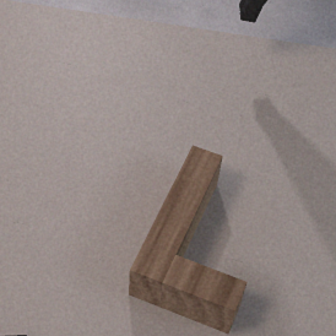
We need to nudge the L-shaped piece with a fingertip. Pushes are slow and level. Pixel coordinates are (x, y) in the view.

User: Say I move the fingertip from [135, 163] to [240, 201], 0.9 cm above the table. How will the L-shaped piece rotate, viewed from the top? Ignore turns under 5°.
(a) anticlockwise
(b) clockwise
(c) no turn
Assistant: b
